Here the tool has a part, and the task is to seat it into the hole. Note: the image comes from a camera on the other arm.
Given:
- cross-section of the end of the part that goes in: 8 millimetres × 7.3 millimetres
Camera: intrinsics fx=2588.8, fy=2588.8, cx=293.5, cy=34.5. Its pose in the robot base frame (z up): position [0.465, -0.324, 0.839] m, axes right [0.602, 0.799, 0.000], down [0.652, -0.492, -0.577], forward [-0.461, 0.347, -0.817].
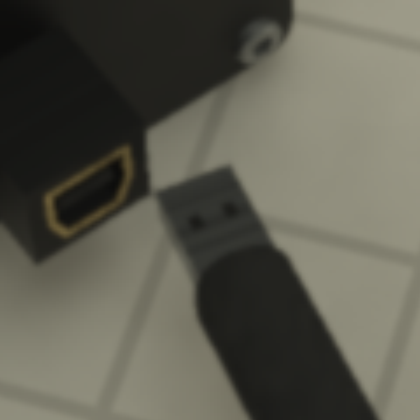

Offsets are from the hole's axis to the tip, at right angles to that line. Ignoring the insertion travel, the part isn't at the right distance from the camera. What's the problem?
It's too far from the camera.

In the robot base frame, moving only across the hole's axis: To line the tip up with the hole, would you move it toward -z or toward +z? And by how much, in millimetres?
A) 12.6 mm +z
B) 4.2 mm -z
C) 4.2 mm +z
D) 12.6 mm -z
C

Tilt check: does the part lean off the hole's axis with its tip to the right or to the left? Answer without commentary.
Right

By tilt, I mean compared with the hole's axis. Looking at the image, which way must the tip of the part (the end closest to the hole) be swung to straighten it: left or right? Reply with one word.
left

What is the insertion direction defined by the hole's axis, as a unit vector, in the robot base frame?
[-1.00, 0.00, 0.00]

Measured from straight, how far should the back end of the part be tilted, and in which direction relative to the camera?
13.2°, away from the camera

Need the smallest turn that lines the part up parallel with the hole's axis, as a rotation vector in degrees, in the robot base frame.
[0, 9, 13]

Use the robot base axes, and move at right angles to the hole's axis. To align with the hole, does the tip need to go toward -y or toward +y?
-y

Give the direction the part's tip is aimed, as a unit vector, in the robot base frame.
[-0.96, 0.23, -0.16]

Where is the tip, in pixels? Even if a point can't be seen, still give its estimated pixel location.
(195, 199)

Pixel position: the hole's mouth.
(90, 195)

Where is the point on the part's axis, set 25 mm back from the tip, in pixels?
(294, 385)

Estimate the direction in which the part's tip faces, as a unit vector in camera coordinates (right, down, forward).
[-0.39, -0.64, 0.66]

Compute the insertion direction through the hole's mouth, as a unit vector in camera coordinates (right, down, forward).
[-0.60, -0.65, 0.46]

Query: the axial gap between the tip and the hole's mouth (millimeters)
4.4 mm

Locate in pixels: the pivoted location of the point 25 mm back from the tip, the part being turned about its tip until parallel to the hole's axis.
(350, 380)

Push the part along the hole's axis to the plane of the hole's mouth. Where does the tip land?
(169, 169)
